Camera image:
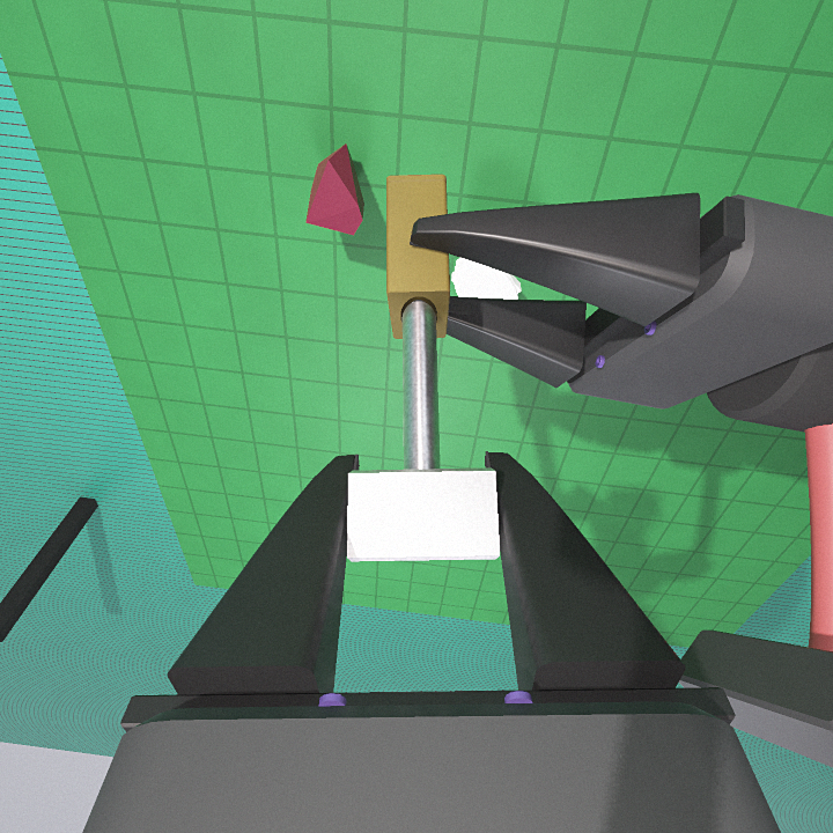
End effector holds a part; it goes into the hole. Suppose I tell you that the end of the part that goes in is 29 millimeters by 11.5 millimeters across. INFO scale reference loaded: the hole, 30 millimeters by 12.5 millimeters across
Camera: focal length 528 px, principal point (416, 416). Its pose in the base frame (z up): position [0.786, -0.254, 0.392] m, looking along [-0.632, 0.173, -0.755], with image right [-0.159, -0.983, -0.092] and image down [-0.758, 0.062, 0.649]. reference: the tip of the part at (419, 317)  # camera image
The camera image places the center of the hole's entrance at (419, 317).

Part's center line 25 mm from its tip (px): (420, 387)
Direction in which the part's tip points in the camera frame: [-0.02, -0.97, 0.25]
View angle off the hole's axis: 65 deg

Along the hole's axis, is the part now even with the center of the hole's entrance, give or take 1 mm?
Yes
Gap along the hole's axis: 0.2 mm
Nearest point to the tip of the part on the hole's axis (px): (419, 317)
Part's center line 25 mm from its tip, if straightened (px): (420, 387)

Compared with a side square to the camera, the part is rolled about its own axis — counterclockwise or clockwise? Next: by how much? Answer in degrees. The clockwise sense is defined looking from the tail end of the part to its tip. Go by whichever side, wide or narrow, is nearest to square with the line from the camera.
0 deg

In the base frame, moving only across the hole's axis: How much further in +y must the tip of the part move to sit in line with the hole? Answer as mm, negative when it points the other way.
0.0

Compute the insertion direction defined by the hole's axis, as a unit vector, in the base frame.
[0.58, 0.00, -0.82]
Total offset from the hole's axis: 0.0 mm
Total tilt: 0 deg
